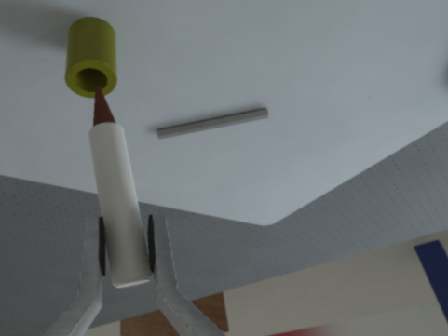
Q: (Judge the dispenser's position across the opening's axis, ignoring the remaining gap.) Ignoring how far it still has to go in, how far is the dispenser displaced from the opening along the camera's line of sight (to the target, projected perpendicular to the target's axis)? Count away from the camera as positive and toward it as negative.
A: -3 mm
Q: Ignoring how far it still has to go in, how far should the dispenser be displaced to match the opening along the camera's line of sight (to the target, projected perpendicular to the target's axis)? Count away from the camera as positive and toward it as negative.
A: +3 mm
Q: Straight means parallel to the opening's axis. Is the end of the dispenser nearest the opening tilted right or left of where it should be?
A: left
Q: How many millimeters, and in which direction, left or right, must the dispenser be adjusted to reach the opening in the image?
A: 3 mm, left
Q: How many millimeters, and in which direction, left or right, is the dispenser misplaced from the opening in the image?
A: 3 mm, right
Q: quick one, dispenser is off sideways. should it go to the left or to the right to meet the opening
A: to the left
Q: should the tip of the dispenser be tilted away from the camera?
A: yes
